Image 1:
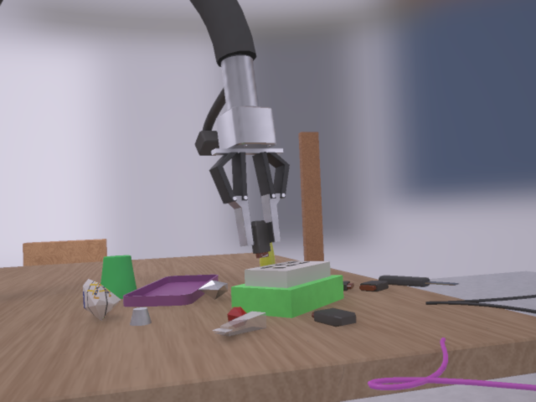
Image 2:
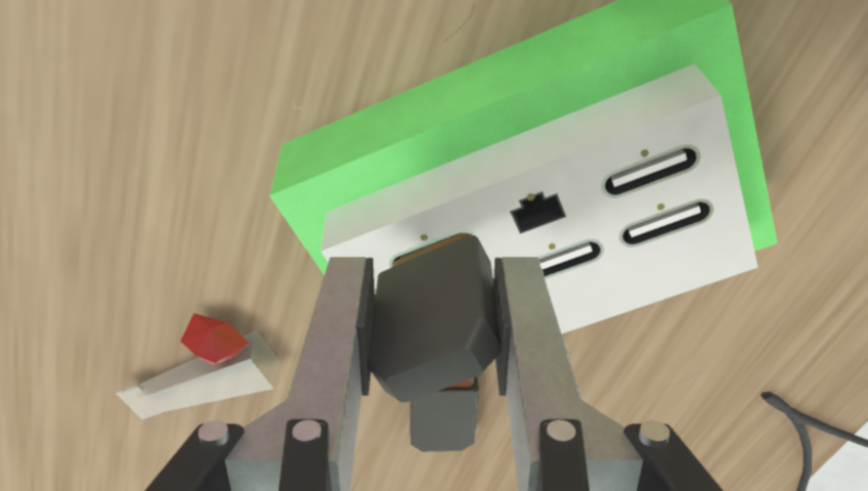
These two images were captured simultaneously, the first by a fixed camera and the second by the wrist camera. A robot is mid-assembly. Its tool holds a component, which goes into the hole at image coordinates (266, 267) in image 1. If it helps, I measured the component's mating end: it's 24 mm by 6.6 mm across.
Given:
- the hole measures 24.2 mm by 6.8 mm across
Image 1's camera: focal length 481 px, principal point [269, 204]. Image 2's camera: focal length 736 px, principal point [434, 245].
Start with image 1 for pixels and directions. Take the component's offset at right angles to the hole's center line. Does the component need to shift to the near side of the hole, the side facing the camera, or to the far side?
near

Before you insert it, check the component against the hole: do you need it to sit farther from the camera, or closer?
Closer

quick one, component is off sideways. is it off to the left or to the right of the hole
to the left

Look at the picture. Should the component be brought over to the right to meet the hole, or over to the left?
right

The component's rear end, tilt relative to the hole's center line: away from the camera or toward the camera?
Away

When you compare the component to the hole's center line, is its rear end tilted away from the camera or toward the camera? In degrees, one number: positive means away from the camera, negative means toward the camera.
3.1

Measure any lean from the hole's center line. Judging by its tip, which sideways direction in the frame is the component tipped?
Right

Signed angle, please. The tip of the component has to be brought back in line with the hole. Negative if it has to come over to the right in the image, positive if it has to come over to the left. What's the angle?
5.1°

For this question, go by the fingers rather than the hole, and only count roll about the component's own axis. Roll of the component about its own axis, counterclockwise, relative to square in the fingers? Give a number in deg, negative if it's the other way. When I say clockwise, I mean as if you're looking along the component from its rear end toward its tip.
26.2
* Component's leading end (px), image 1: [262, 257]
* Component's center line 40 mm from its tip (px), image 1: [258, 225]
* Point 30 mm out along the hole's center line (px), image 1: [265, 242]
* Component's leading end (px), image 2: [434, 256]
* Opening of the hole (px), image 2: [433, 253]
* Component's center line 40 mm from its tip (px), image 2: [434, 357]
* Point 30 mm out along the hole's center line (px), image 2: [438, 328]
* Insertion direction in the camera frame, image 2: [-0.05, -0.60, 0.80]
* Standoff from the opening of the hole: 11.8 mm
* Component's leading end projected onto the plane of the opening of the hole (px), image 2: [431, 229]
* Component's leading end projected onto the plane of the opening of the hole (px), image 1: [263, 267]

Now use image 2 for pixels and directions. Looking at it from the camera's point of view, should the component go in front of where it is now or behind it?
behind

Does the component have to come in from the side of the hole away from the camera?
No
